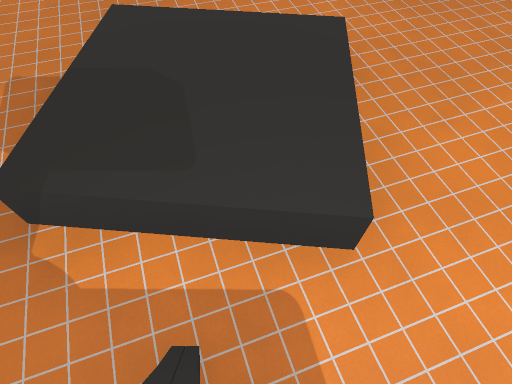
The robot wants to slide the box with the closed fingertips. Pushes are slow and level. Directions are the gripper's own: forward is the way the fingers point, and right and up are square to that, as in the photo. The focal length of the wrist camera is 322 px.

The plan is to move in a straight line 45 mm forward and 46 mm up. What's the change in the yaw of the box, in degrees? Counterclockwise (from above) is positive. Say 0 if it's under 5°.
0

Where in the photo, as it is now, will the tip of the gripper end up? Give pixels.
(205, 184)

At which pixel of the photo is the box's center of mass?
(210, 104)

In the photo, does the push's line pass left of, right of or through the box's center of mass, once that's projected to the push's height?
Through it
